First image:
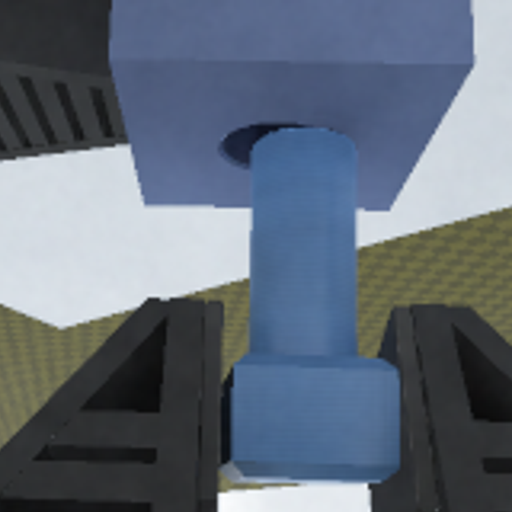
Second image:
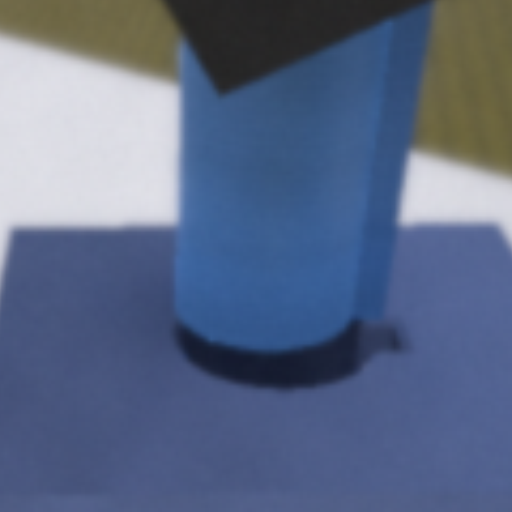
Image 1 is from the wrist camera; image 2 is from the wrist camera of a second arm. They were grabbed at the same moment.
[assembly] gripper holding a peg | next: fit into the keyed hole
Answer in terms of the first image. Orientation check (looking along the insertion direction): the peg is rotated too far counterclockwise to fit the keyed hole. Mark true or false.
False
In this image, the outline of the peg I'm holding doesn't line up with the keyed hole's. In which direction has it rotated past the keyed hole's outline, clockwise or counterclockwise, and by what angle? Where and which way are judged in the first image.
Clockwise, 4.3°.
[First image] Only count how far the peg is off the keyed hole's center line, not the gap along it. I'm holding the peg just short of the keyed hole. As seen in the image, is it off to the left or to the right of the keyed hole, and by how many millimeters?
To the right, 2 mm
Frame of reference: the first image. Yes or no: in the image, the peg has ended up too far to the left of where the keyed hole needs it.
No
